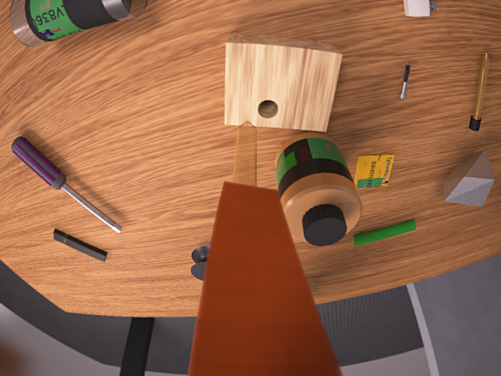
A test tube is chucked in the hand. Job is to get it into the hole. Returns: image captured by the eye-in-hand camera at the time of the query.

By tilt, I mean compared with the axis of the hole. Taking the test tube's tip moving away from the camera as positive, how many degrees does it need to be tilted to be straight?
3°

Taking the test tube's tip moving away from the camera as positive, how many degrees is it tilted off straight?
-3°

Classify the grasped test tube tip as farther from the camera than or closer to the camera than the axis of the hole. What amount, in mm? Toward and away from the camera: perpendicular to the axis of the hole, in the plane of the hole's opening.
10.8 mm closer

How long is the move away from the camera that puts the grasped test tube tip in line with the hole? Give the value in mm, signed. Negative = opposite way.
10.8
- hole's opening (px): (268, 109)
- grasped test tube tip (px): (247, 122)
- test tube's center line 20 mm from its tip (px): (246, 147)
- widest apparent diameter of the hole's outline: 21 px
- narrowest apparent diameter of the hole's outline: 18 px
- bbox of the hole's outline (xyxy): [257, 99, 278, 118]
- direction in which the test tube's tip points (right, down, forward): [0.02, -0.70, 0.72]
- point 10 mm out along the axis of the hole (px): (268, 116)
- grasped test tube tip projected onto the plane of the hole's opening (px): (249, 93)
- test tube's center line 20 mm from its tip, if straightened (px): (246, 145)
